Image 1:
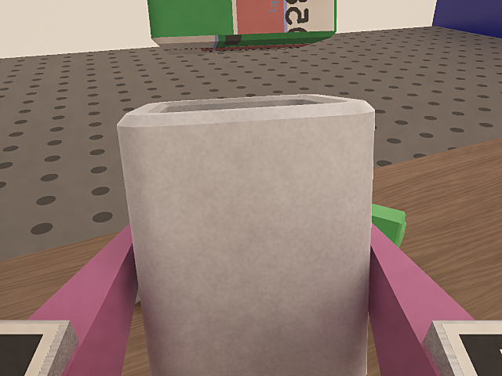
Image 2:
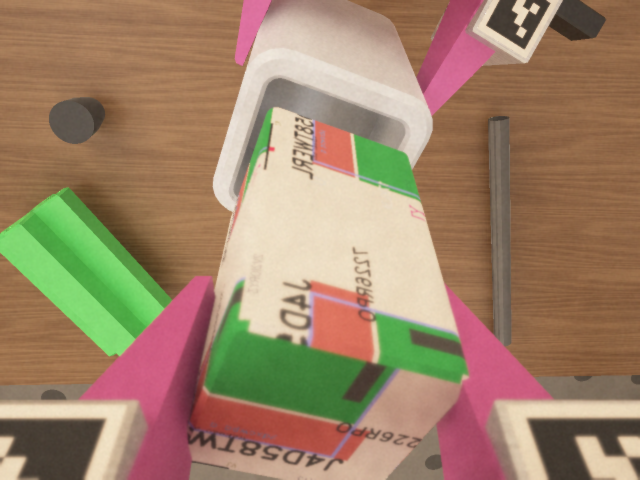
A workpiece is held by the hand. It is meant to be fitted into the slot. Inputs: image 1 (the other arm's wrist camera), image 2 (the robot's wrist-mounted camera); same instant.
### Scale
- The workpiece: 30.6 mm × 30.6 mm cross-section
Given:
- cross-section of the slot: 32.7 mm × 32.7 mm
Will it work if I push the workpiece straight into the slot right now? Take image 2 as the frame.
Yes. It's lined up and straight, so push it straight in.
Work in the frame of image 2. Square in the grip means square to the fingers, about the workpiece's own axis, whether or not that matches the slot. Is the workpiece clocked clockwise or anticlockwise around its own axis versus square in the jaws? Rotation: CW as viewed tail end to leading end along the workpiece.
Clockwise
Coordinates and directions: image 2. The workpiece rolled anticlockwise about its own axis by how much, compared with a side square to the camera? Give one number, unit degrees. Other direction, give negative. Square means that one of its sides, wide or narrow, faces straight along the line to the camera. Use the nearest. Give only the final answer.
-21
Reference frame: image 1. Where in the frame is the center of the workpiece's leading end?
(238, 47)
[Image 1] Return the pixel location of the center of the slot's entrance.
(241, 102)
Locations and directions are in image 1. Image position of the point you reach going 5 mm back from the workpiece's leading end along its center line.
(237, 20)
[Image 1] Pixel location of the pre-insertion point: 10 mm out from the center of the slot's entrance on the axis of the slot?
(239, 50)
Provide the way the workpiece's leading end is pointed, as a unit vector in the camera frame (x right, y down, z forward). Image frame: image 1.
[0.05, 0.96, 0.26]
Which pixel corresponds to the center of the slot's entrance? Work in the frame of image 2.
(316, 164)
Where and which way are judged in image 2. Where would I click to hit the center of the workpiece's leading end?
(316, 189)
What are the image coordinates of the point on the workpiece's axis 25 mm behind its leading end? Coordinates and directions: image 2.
(315, 264)
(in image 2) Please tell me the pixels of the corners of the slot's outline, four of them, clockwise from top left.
(270, 75), (411, 127), (352, 236), (229, 198)
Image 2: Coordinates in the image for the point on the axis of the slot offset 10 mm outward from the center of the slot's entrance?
(316, 187)
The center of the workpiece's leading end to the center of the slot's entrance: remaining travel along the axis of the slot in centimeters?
1.06 cm
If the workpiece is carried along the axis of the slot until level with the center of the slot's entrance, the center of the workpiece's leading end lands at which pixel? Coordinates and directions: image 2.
(316, 164)
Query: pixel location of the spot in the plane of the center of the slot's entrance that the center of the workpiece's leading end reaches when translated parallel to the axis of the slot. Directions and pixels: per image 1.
(241, 102)
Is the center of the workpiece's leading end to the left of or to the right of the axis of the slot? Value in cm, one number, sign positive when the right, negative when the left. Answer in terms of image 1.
0.00
